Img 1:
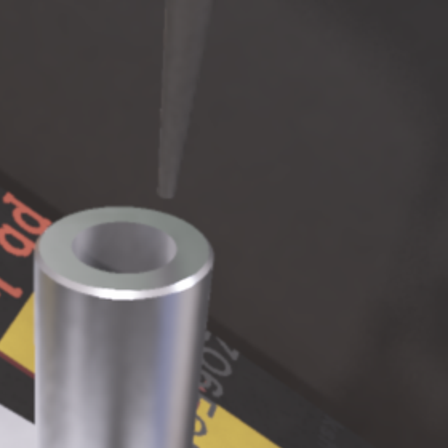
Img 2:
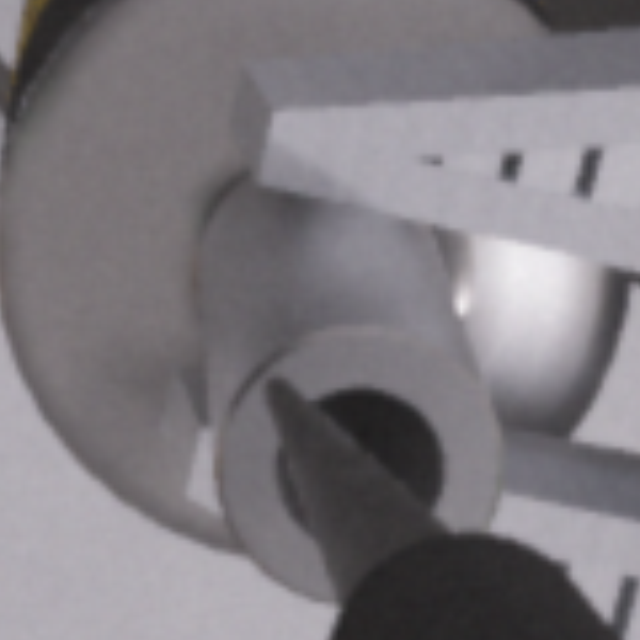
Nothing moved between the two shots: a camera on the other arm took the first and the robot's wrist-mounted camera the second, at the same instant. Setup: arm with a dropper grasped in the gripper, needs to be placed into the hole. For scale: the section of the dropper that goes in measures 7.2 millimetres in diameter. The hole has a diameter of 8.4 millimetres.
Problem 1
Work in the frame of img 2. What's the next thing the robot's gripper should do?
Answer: Tilt the dropper's tail end 7° left, pivoting on its leading end. Shift the dropper 4.0 mm right and 4.7 mm down in the image. Then slide it straight in.
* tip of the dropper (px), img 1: x=166, y=193
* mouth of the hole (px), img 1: x=123, y=246
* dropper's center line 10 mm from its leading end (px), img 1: x=181, y=76
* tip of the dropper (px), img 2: x=277, y=390
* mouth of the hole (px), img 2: x=360, y=470
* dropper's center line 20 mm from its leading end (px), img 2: x=351, y=502
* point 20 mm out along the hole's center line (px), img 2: x=385, y=590
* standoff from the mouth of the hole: 2.1 mm
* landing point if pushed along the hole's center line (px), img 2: x=275, y=380
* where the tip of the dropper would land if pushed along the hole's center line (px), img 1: x=164, y=217

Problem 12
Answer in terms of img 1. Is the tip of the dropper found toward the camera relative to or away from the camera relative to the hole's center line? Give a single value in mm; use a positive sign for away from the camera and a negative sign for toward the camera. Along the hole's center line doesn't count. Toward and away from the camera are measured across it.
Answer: 5.3

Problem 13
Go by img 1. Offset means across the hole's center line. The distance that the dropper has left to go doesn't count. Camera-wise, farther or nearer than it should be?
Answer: Farther
